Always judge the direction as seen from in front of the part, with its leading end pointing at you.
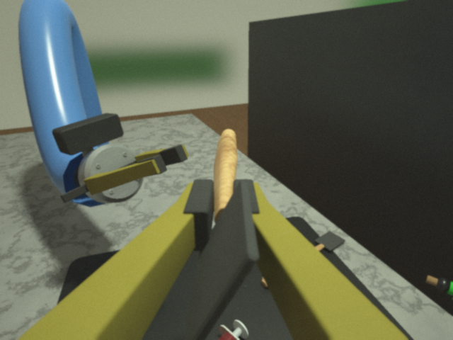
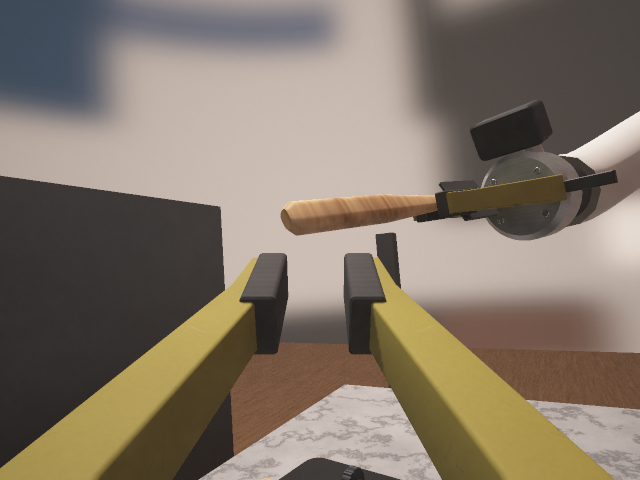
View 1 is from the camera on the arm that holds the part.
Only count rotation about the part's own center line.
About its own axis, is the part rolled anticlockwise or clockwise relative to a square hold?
Anticlockwise
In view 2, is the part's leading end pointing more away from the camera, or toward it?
Toward
